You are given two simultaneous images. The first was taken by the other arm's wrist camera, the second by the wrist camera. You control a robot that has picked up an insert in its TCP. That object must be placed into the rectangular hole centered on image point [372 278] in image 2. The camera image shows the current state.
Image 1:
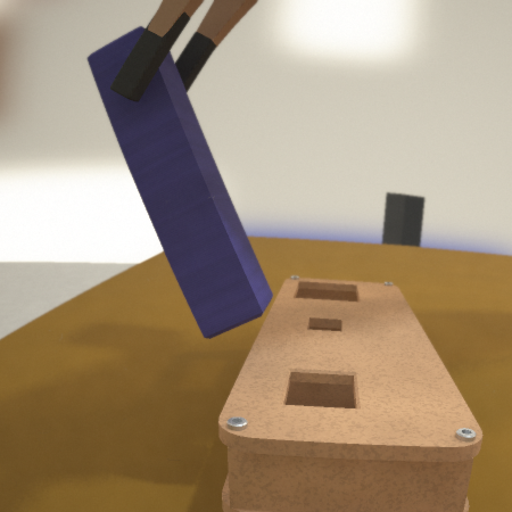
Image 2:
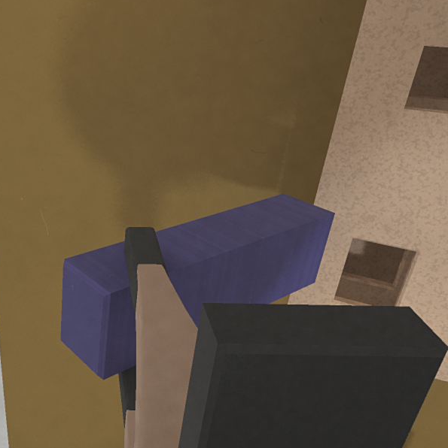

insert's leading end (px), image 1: [242, 318]
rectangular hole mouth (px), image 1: [321, 386]
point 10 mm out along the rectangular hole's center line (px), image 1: [323, 355]
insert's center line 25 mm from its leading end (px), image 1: [209, 247]
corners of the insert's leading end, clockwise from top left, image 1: [226, 320], [271, 300], [261, 316], [210, 338]
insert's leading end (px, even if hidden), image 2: [301, 237]
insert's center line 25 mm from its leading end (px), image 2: [255, 254]
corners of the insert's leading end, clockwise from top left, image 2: [287, 197], [332, 214], [314, 277], [272, 257]
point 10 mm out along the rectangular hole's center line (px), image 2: [371, 290]
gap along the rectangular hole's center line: 15.0 mm
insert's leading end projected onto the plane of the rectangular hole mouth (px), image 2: [306, 221]
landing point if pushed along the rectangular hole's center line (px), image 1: [241, 362]
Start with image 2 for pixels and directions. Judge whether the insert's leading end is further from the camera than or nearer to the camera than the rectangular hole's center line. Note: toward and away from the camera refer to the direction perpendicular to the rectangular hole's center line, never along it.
nearer
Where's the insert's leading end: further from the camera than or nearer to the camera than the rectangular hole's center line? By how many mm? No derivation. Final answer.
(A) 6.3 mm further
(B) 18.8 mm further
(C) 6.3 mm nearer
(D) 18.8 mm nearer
D
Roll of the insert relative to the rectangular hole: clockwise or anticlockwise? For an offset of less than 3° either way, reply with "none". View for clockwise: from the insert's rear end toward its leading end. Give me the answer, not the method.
none
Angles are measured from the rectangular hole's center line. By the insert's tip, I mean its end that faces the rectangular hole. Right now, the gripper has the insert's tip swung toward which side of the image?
Right
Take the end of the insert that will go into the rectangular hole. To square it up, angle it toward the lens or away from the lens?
Toward the lens
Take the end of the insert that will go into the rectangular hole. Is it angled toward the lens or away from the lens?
Away from the lens
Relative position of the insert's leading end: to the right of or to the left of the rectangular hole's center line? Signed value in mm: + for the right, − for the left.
-25.3
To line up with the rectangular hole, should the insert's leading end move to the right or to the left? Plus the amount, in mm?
25.3 mm right
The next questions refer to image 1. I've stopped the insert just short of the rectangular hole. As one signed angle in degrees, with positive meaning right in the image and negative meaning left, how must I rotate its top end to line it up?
27°
